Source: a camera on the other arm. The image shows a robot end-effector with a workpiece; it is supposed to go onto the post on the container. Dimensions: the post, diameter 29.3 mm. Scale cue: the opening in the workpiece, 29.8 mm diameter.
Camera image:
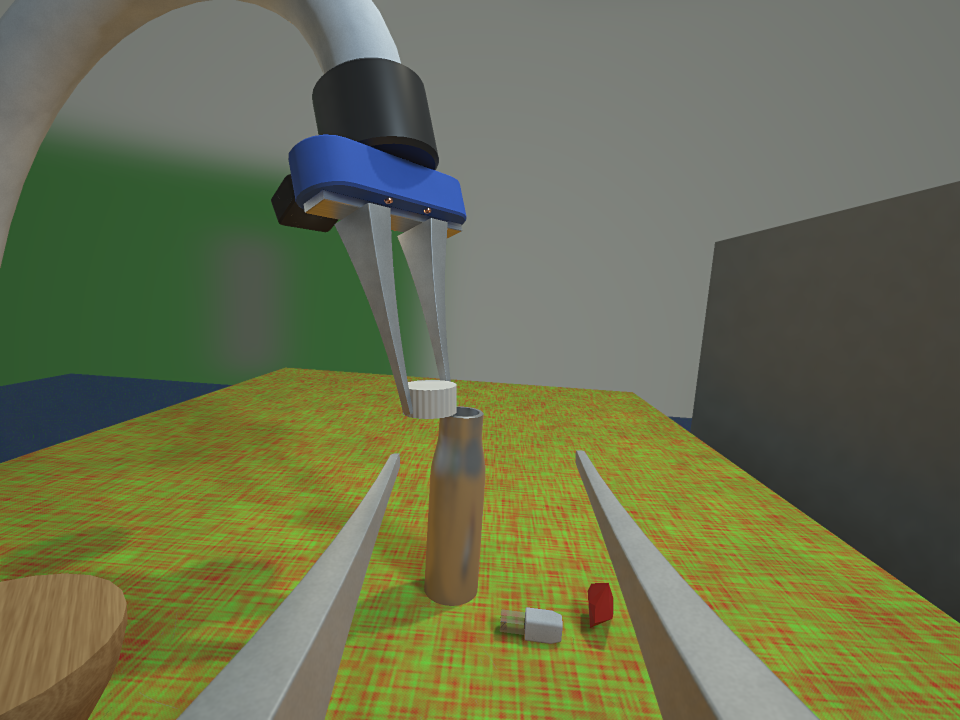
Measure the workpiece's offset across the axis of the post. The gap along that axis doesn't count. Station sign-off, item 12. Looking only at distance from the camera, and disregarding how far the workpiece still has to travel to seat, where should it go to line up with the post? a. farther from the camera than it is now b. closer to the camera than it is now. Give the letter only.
a

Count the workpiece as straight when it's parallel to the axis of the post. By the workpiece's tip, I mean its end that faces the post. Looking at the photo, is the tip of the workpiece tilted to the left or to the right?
To the right.

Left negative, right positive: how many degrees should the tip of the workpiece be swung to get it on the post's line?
-3.5°

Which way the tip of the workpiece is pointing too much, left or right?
It points too much to the right.

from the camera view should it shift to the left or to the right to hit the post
to the right

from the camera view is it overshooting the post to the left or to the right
to the left

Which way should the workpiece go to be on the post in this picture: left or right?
right
